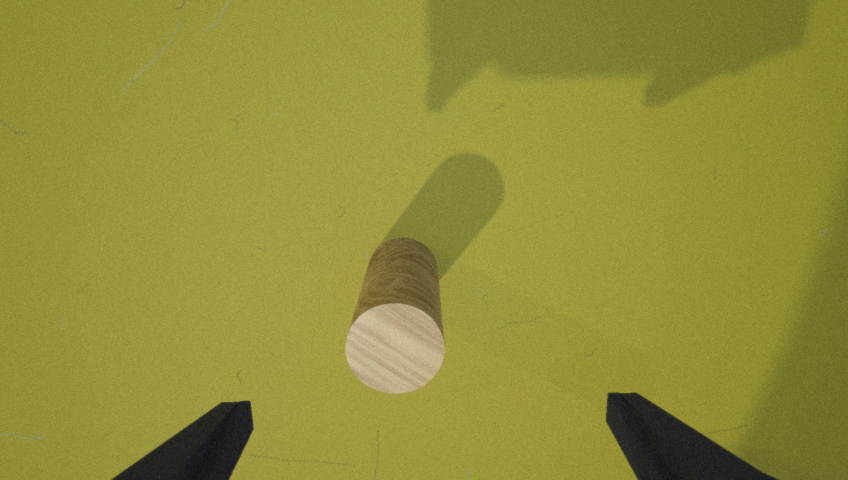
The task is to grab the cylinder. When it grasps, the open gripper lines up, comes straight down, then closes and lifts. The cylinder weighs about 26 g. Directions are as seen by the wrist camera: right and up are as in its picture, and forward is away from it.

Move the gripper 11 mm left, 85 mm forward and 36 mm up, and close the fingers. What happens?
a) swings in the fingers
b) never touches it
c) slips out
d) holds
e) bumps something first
c

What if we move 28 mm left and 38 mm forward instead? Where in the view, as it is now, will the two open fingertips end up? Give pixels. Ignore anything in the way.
[193, 370] and [456, 364]

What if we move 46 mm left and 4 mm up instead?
[24, 392] and [377, 384]
